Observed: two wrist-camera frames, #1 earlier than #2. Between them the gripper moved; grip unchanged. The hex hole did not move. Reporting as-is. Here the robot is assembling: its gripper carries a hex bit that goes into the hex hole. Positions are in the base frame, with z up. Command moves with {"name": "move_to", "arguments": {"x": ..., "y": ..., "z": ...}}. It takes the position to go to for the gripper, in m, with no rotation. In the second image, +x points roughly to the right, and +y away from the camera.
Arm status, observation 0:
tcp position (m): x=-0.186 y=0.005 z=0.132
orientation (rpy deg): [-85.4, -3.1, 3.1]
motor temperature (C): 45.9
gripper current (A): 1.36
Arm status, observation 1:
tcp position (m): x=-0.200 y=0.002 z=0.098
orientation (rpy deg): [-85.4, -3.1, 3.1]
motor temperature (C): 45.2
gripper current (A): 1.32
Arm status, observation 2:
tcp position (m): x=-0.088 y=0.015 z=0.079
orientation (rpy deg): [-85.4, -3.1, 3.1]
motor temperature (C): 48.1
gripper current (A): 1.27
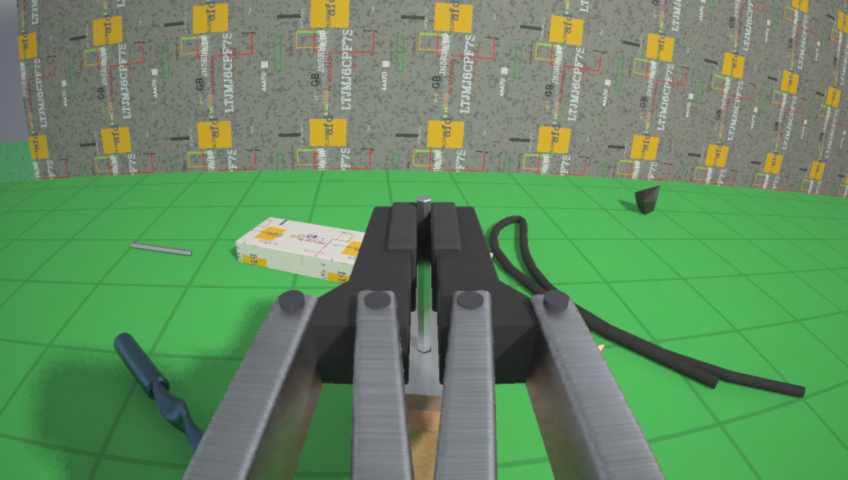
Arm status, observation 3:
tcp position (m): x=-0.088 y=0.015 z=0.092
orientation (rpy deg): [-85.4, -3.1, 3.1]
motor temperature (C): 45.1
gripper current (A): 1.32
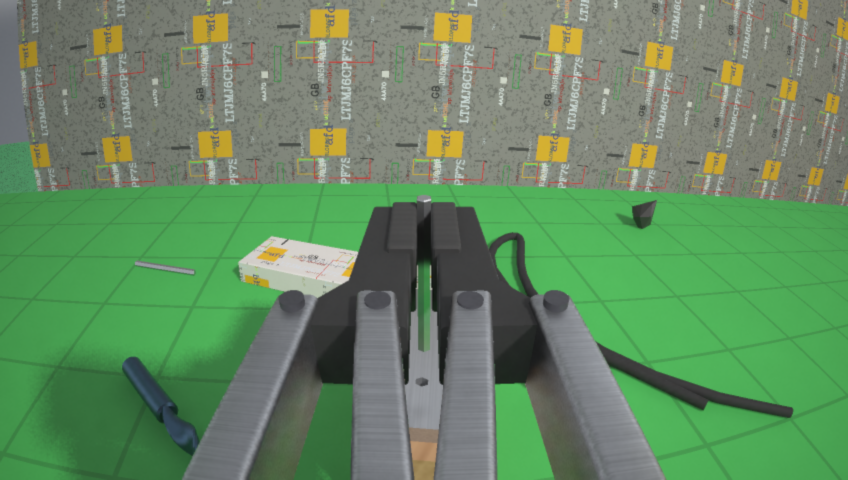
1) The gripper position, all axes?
x=-0.088 y=0.015 z=0.092

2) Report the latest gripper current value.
1.32 A

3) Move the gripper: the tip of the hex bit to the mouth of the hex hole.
{"name": "move_to", "arguments": {"x": -0.088, "y": 0.015, "z": 0.078}}

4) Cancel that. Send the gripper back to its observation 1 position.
{"name": "move_to", "arguments": {"x": -0.200, "y": 0.002, "z": 0.098}}

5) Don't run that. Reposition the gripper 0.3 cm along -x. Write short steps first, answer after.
Now at x=-0.088 y=0.015 z=0.092
Move by x=-0.003 y=0.000 z=0.000
x: -0.088 - 0.003 = -0.091
y: 0.015 + 0.000 = 0.015
z: 0.092 + 0.000 = 0.092
Answer: {"name": "move_to", "arguments": {"x": -0.091, "y": 0.015, "z": 0.092}}
